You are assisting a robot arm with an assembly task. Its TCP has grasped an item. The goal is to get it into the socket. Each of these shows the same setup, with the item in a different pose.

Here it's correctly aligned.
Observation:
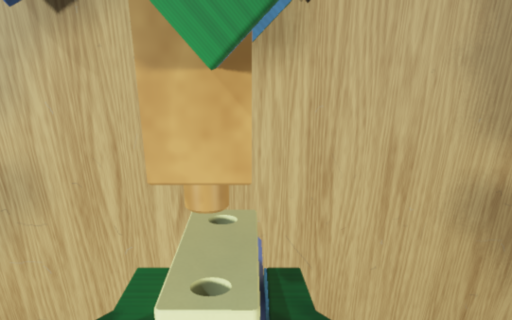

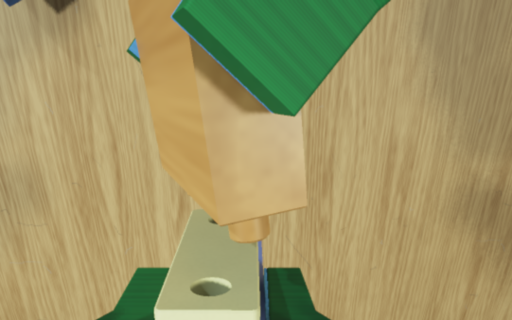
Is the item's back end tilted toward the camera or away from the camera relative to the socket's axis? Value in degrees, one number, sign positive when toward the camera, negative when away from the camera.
-1.2
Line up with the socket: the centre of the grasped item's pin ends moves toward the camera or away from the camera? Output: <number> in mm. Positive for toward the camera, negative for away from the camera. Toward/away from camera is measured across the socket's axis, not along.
+2.8
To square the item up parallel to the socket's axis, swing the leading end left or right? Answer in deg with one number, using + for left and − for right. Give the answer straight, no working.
+7.0

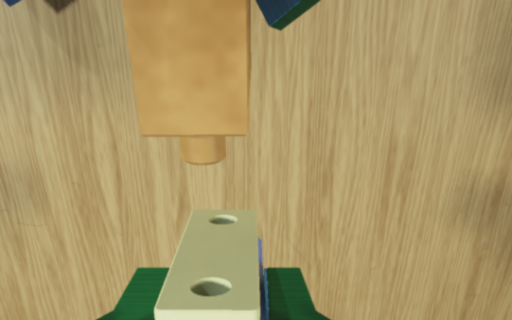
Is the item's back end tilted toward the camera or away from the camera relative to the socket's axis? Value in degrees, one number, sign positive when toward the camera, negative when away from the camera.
+7.0
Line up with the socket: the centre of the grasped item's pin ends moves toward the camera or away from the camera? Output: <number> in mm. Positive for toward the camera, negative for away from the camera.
+2.5
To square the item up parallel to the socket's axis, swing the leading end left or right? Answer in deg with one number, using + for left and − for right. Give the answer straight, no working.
+1.3

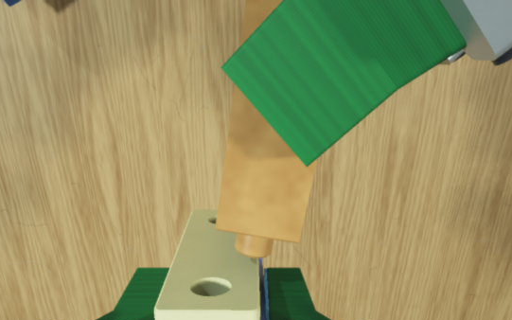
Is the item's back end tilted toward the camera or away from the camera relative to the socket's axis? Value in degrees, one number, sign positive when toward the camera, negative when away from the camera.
-2.6
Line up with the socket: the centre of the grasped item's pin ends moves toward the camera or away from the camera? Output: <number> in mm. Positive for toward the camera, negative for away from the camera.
+10.5
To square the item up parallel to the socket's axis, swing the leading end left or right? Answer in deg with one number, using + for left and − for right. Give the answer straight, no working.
-9.2

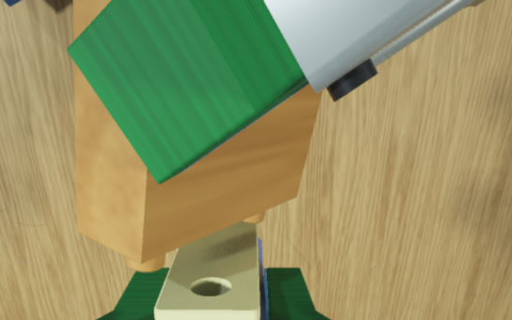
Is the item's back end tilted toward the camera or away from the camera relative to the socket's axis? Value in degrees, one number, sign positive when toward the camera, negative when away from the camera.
+4.0
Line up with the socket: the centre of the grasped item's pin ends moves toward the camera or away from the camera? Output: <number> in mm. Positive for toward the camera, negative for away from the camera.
+1.9
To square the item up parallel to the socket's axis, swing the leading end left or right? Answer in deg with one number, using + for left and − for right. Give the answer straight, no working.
-9.9

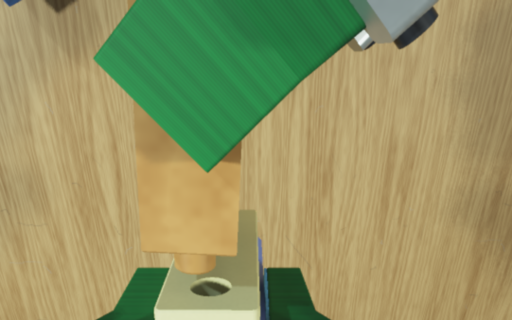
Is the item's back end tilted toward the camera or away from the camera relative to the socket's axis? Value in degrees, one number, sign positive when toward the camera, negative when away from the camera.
-0.9
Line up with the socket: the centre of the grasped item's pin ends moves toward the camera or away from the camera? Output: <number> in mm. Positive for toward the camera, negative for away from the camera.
+1.3
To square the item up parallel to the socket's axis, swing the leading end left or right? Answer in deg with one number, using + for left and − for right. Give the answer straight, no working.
-3.2

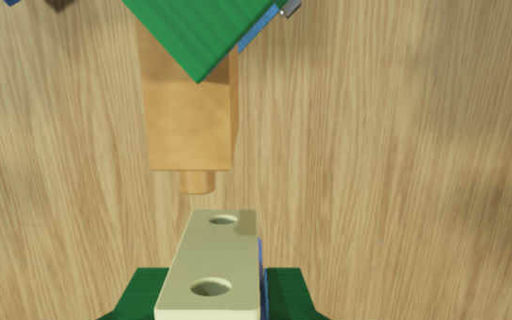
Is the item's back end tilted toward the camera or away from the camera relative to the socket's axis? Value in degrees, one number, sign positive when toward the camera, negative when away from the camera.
0.0
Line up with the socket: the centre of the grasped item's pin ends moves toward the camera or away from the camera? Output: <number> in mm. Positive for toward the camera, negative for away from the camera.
+21.9
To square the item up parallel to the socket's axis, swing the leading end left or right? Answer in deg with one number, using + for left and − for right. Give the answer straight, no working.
0.0

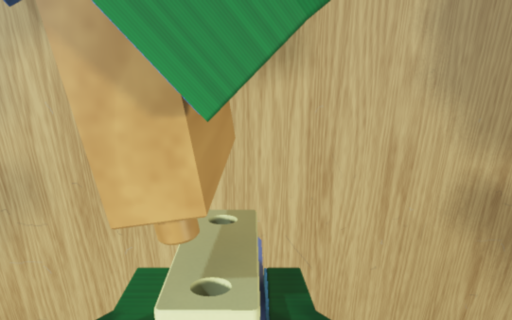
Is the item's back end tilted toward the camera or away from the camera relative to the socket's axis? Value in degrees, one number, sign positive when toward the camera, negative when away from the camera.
+0.8
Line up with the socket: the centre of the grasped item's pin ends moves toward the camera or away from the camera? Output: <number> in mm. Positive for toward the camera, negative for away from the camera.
+0.6
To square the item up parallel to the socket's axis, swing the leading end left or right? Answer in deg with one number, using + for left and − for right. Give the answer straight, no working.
+9.1
